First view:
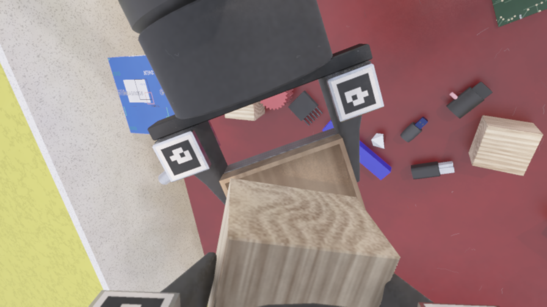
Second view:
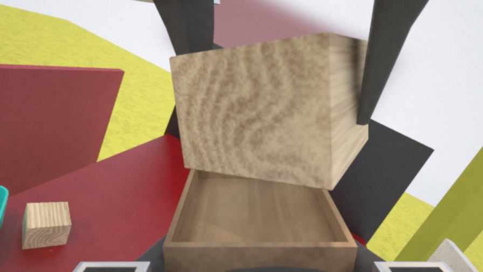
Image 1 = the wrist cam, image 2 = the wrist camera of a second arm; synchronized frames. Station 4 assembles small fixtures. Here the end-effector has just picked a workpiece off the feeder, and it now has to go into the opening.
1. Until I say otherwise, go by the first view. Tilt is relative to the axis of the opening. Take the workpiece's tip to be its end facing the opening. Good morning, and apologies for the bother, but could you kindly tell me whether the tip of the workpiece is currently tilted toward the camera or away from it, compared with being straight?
Toward
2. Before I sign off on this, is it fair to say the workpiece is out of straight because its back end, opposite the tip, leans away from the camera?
Yes
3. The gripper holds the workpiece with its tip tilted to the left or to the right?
The tip is tilted to the left.
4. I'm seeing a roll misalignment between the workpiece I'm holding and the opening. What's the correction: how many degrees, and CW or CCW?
33° CCW
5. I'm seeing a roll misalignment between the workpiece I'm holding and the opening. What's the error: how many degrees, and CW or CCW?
33° CW
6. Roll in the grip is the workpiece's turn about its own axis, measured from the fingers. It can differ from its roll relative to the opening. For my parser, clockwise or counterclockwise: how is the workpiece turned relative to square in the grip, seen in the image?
clockwise
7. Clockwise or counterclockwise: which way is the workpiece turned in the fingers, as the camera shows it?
clockwise
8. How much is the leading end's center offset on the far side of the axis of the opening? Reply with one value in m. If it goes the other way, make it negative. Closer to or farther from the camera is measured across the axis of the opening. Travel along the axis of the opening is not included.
+0.0019
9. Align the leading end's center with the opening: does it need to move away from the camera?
No
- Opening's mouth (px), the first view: (300, 216)
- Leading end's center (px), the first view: (280, 241)
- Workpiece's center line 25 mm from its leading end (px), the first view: (291, 292)
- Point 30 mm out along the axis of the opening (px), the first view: (306, 258)
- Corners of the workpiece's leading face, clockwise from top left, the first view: (230, 177), (355, 196), (322, 294), (210, 283)
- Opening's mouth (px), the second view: (255, 193)
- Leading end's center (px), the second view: (282, 153)
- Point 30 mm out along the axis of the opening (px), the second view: (257, 112)
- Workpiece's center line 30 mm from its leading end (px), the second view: (276, 61)
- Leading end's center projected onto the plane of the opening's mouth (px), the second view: (279, 194)
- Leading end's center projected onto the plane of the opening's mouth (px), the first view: (281, 221)
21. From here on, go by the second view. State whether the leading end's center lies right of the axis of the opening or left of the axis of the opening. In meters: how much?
Right, 0.0087 m
